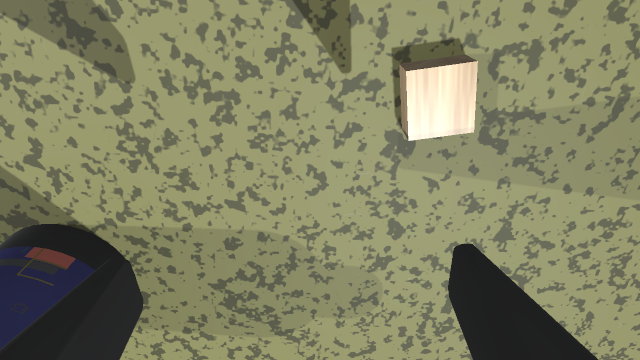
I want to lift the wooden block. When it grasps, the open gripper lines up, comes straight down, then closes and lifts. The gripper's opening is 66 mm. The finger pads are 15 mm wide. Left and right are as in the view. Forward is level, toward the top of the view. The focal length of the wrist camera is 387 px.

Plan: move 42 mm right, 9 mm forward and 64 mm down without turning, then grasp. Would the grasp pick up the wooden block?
Yes

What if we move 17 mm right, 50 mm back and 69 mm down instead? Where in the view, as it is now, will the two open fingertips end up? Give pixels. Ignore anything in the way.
(267, 255) and (421, 249)

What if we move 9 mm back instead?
(145, 310) and (444, 299)
